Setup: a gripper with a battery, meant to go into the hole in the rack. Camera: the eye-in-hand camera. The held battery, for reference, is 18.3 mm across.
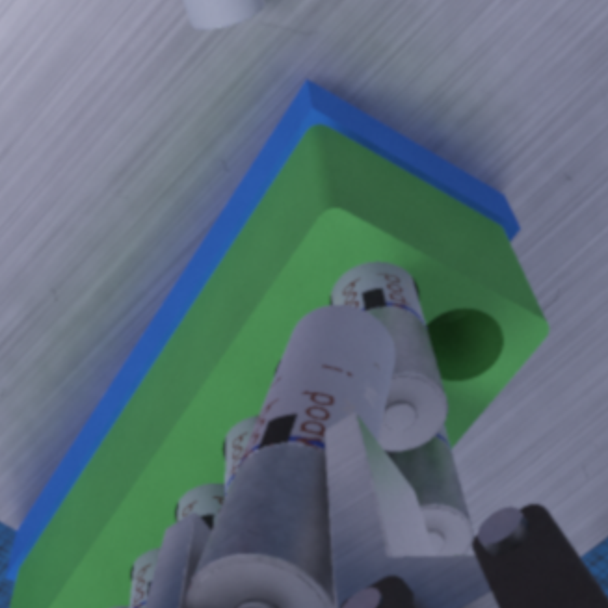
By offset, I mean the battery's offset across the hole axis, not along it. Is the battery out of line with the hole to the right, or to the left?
left
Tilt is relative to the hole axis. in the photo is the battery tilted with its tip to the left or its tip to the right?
right
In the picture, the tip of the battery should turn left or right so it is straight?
left
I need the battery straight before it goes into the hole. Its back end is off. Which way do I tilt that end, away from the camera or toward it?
Away from the camera.
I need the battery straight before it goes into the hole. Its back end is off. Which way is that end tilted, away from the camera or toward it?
Toward the camera.
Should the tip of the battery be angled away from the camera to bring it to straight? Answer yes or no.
no
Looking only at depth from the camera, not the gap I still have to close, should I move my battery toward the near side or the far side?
Toward the far side.
